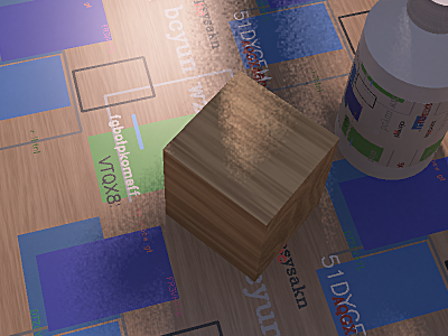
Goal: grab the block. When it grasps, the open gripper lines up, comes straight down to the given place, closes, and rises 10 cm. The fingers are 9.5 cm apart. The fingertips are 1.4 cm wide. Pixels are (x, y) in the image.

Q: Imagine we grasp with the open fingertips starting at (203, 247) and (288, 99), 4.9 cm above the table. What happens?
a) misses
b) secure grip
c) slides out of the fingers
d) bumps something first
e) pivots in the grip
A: b
